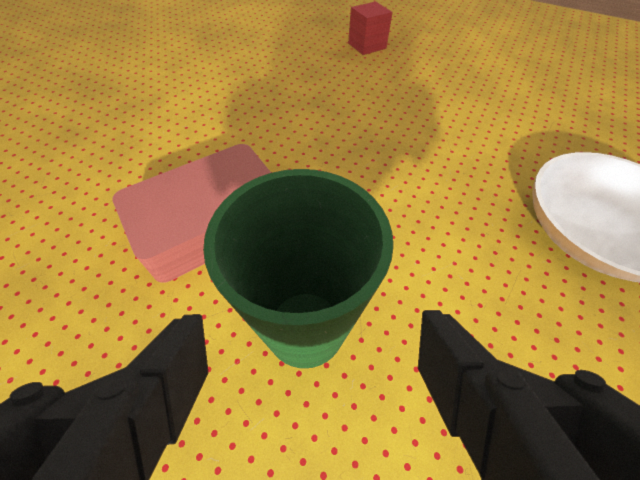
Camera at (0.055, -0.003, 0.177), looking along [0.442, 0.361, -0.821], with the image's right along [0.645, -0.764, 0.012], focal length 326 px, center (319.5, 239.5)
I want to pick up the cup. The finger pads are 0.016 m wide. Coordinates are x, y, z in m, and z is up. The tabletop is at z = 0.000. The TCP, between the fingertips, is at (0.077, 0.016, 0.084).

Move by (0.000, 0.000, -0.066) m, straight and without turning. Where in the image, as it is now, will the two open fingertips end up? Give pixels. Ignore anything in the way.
(246, 389) and (381, 386)

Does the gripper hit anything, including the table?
No

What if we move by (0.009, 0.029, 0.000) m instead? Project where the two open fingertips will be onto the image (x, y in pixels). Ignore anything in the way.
(172, 265) and (358, 263)

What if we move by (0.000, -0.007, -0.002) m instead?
(222, 361) and (438, 357)

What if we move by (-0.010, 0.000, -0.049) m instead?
(220, 401) and (374, 398)

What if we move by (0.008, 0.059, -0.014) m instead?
(136, 242) and (291, 240)

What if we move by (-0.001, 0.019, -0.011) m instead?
(177, 320) and (360, 316)

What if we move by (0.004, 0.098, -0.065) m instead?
(131, 260) and (240, 259)

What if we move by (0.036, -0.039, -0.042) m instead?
(371, 372) and (523, 369)
